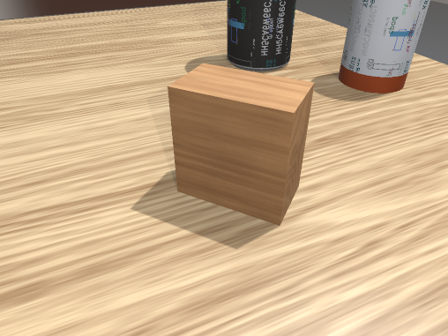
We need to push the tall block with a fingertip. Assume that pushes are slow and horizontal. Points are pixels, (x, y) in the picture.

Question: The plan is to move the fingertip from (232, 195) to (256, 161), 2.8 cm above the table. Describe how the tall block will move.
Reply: It slides, and turns counterclockwise by about 15° (seen from above).
